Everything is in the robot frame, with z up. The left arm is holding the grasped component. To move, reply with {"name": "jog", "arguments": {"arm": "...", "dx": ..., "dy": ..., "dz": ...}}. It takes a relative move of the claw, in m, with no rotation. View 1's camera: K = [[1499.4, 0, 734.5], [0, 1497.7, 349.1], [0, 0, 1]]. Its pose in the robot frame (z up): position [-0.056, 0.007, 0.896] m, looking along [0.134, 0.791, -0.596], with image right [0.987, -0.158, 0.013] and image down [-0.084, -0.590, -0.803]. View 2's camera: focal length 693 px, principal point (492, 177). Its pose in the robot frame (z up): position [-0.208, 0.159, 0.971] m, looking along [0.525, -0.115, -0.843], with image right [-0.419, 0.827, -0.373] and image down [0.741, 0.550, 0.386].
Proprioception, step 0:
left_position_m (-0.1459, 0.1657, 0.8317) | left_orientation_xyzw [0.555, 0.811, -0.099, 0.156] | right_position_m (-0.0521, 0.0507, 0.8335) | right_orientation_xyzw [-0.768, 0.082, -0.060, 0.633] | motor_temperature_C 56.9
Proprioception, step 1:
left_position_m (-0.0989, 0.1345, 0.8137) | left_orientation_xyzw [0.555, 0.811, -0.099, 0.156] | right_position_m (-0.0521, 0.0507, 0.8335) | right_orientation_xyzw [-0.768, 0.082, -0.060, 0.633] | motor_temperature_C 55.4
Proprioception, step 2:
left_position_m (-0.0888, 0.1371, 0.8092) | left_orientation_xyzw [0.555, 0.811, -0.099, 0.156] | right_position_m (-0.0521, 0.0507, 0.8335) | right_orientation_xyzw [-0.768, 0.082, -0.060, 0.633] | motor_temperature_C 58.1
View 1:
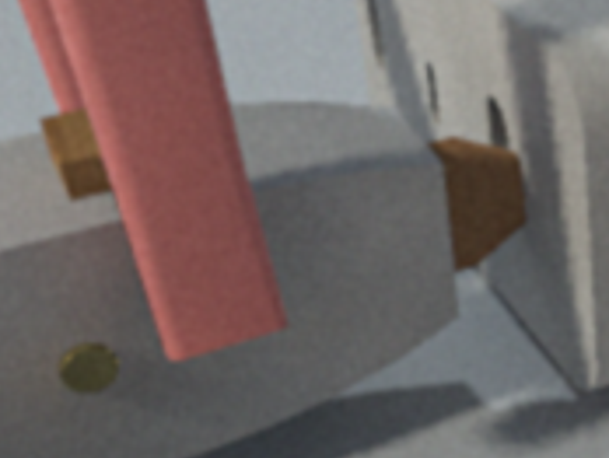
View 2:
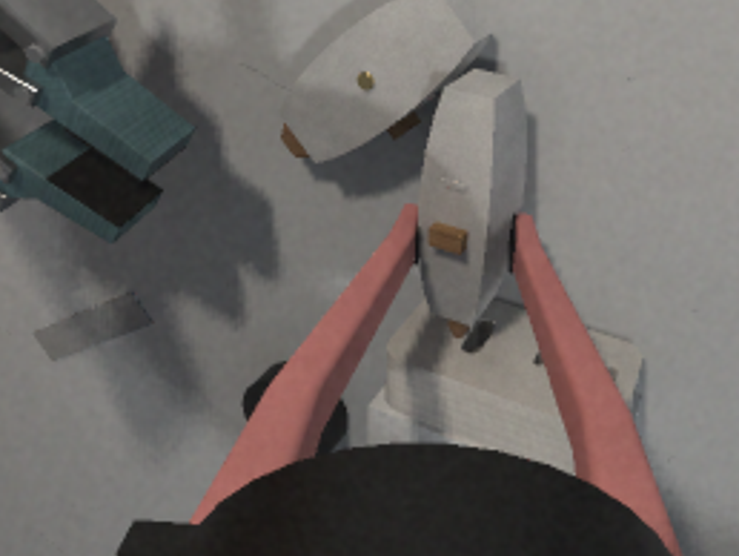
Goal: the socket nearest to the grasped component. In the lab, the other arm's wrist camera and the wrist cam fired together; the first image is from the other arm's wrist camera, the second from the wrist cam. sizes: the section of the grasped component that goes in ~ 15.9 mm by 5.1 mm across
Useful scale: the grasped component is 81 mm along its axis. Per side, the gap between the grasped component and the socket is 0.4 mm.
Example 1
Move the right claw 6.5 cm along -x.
{"name": "jog", "arguments": {"arm": "right", "dx": -0.0650, "dy": 0.0000, "dz": 0.0000}}
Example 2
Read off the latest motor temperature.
58.1 C
